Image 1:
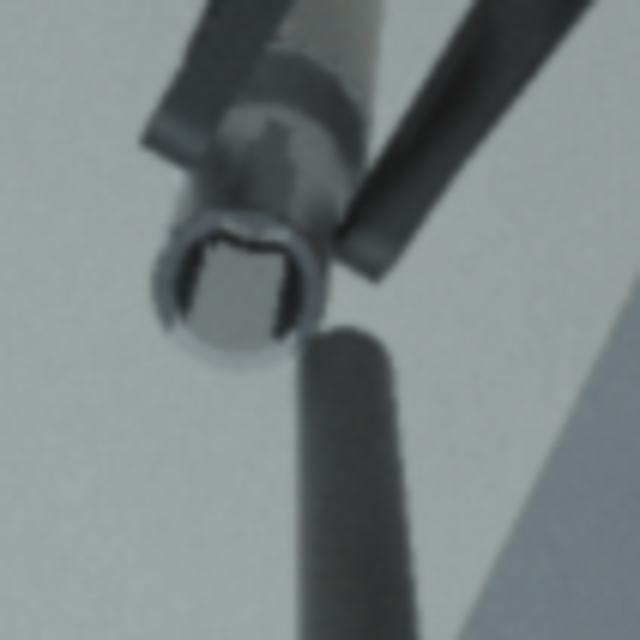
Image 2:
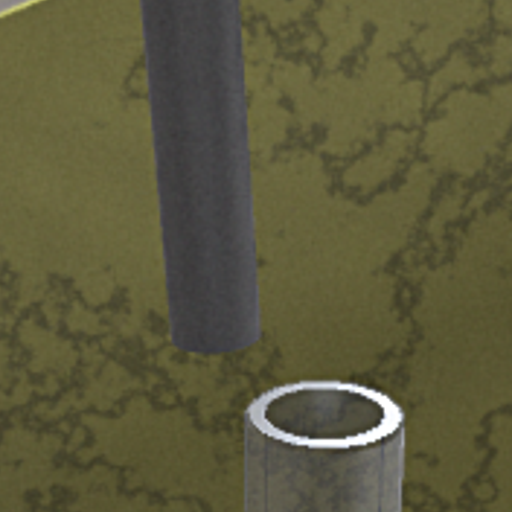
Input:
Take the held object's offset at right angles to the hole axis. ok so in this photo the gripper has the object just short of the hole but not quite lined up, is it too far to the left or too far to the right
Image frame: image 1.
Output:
too far to the right
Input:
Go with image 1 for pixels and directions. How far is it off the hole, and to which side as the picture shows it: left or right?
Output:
9 mm to the right
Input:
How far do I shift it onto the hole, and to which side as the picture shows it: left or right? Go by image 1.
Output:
9 mm to the left
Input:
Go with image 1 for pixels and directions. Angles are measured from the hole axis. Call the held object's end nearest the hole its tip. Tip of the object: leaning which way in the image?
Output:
Left
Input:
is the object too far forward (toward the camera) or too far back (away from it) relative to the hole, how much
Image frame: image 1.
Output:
too far back, 3 mm
